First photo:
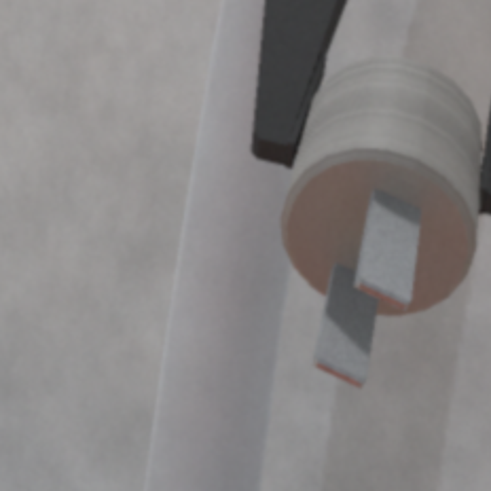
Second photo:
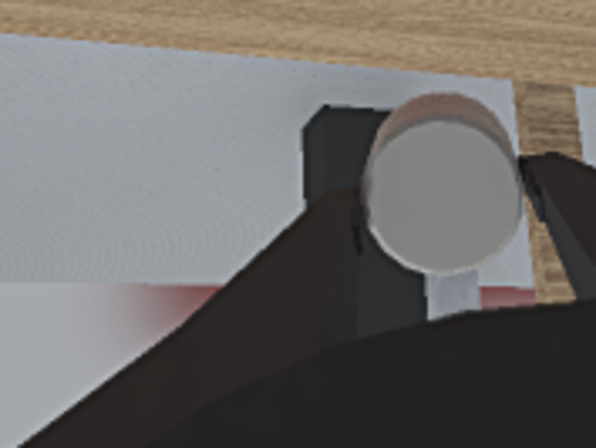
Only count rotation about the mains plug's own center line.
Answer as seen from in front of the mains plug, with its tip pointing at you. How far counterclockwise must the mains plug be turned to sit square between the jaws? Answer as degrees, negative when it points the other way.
15

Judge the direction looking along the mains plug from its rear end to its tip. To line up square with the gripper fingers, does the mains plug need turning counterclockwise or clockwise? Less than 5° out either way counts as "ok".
Clockwise

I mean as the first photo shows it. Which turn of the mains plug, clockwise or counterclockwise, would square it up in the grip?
Counterclockwise
